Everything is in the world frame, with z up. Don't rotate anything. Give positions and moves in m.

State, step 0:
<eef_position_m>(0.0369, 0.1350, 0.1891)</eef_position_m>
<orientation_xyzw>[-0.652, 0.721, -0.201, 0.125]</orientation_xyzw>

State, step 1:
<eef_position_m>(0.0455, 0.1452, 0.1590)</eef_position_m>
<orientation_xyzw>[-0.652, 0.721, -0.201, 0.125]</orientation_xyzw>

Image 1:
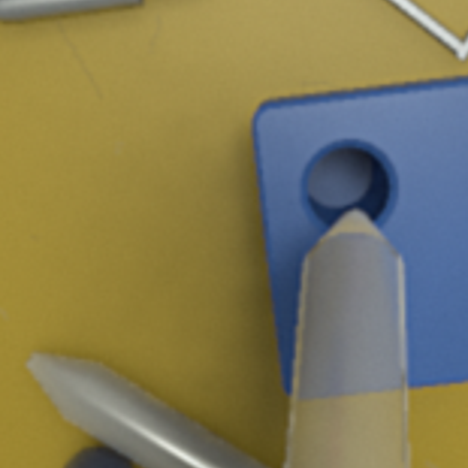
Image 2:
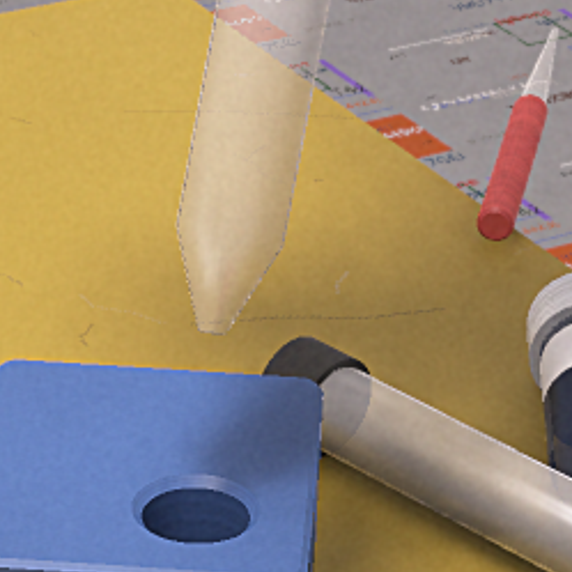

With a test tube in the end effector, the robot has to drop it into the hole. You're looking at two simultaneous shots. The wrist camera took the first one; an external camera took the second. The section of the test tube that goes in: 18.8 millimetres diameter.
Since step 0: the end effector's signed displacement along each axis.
(0.0086, 0.0102, -0.0301)
